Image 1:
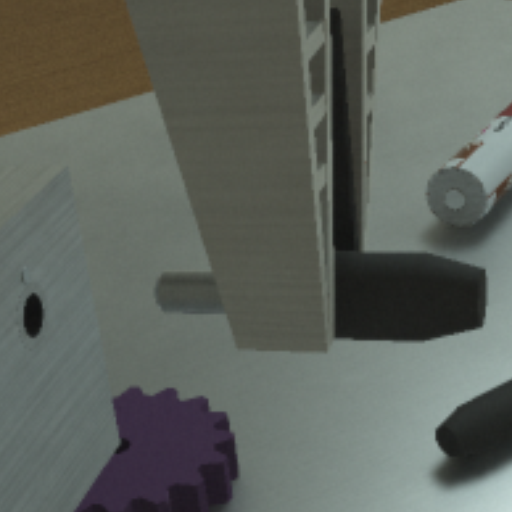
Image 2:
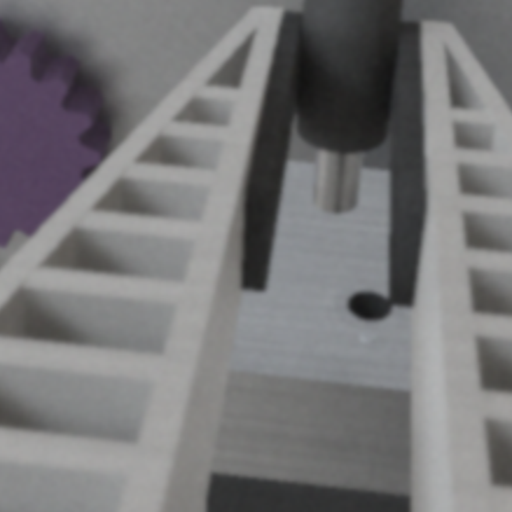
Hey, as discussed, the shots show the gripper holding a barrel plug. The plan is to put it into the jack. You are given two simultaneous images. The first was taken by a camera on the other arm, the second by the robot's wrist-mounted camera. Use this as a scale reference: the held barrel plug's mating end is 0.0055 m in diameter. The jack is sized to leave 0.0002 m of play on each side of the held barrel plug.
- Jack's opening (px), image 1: (33, 315)
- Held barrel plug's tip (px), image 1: (160, 291)
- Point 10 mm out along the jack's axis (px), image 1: (102, 317)
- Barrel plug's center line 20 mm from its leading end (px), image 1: (310, 294)
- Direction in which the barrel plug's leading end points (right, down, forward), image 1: [-0.93, -0.05, 0.37]
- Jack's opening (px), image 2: (369, 306)
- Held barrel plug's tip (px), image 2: (334, 205)
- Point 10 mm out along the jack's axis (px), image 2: (376, 244)
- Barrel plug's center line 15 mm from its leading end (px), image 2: (344, 98)
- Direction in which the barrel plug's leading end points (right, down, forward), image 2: [-0.04, 0.88, 0.48]
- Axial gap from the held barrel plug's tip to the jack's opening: 16.1 mm
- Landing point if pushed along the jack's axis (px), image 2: (325, 307)
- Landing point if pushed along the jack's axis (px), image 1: (48, 289)
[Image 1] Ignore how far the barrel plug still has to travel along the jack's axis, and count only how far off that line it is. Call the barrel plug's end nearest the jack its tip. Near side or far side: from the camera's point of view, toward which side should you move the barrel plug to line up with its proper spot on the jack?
Near side
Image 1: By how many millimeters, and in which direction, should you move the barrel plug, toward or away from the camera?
4.4 mm toward the camera
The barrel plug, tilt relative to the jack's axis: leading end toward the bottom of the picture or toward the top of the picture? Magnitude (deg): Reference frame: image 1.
0 deg
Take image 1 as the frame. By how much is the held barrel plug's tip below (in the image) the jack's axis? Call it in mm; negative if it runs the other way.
-3.5
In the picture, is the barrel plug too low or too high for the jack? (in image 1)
It's too high in the picture.
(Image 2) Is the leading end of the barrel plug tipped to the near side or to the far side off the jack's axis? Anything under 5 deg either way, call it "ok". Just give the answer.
ok
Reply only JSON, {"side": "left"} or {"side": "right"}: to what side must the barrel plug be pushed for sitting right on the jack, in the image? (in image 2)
{"side": "right"}
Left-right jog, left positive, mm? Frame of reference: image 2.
-5.5 mm
